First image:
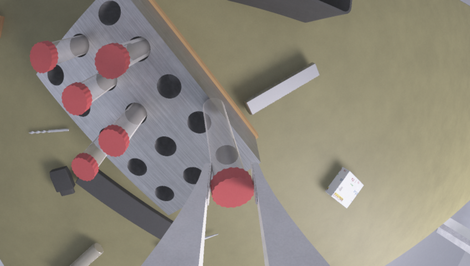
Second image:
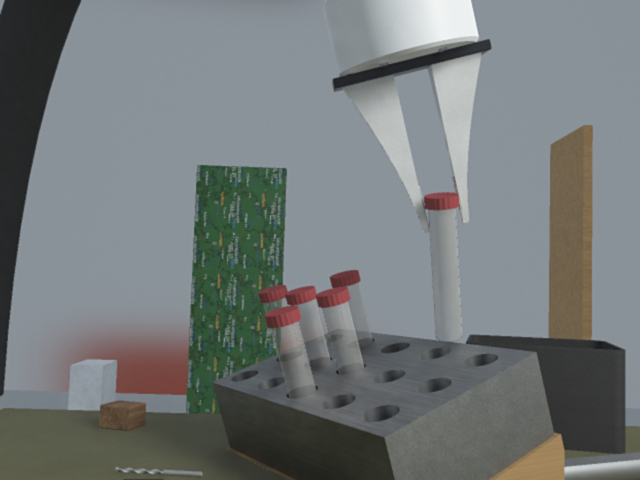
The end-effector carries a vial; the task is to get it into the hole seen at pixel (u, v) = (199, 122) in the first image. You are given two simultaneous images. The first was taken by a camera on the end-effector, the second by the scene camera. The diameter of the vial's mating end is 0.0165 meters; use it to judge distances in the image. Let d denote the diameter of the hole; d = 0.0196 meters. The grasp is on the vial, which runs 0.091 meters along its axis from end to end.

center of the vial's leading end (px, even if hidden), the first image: (213, 107)
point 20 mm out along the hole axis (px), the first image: (196, 133)
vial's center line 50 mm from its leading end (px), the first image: (221, 144)
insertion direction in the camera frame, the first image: [-0.02, -0.44, 0.90]
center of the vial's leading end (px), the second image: (448, 337)
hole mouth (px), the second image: (434, 353)
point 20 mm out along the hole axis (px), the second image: (427, 322)
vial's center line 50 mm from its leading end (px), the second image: (444, 261)
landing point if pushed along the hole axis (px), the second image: (450, 342)
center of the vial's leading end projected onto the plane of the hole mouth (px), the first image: (213, 105)
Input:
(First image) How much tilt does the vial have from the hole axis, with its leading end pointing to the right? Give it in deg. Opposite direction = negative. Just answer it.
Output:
-10
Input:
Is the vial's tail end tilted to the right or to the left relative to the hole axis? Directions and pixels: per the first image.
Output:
right
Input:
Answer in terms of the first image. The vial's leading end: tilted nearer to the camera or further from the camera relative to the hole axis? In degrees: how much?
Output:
nearer, 4°
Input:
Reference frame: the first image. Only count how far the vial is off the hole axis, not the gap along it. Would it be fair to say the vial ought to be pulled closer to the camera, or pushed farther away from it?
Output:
pushed
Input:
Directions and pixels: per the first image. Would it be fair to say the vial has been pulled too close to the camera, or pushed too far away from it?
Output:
pulled
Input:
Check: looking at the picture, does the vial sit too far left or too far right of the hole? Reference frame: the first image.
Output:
Too far right
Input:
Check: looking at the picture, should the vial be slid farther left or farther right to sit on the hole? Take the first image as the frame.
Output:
Farther left
